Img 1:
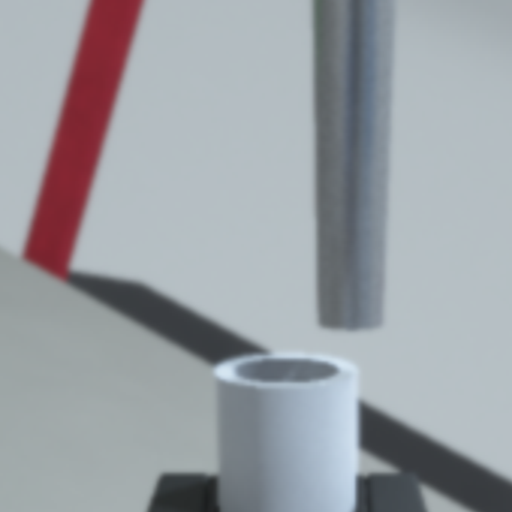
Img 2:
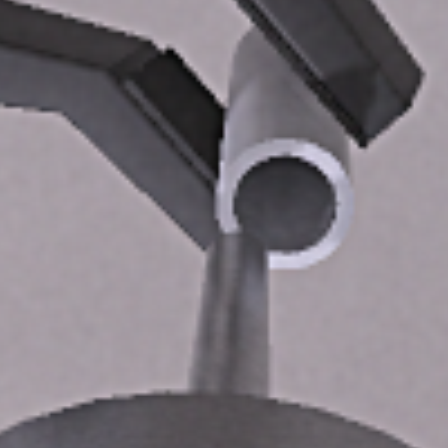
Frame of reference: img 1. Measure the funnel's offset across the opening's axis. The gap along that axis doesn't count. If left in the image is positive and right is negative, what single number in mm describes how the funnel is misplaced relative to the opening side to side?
-6.5 mm
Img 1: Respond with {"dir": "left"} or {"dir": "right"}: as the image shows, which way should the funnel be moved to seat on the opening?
{"dir": "left"}
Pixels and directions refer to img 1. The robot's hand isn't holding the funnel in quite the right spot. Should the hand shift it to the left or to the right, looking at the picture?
It should shift it to the left.
